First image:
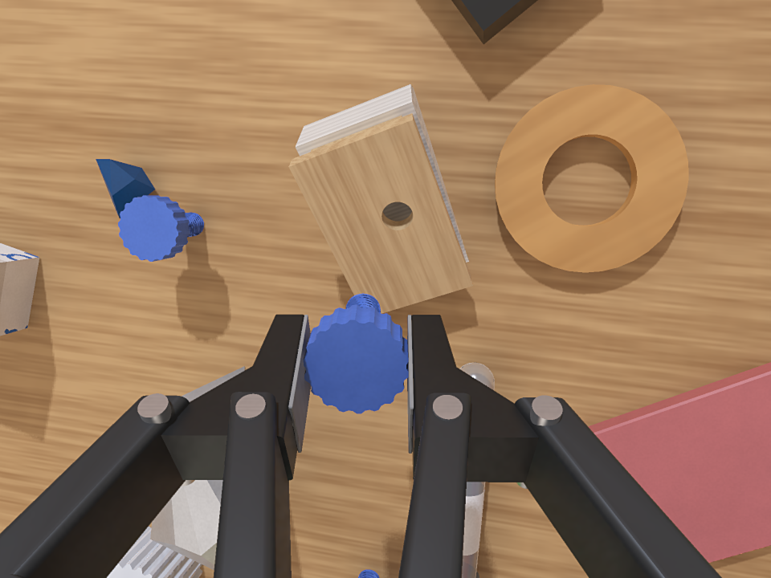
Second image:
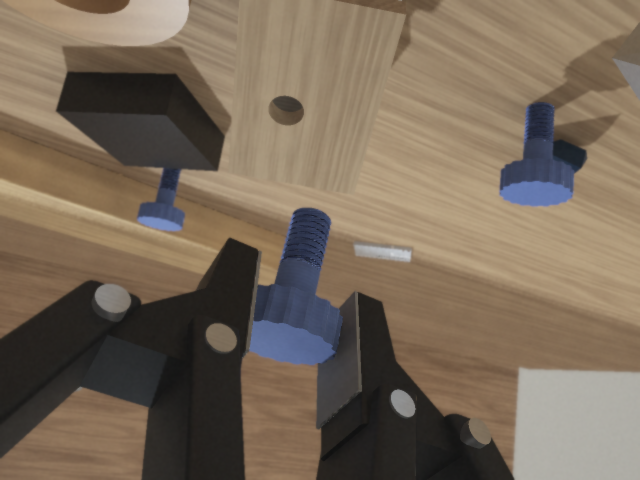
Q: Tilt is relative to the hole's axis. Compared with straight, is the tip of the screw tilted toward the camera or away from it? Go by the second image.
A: The tip is tilted 12° toward the camera.
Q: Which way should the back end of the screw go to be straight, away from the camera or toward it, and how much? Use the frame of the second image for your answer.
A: Toward the camera, 12 degrees.
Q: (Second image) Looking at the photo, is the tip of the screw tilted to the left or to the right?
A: To the right.
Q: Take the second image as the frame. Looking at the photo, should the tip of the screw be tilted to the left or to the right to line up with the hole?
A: To the left.
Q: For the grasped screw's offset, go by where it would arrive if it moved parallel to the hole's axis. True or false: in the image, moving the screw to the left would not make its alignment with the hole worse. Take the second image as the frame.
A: True
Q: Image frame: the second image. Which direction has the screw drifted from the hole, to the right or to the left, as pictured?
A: It has drifted to the right.
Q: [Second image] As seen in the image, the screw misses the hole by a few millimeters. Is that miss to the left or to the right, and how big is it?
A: To the right, 9 mm
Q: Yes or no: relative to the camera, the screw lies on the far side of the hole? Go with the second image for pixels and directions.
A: No
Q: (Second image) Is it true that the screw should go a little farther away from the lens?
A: Yes
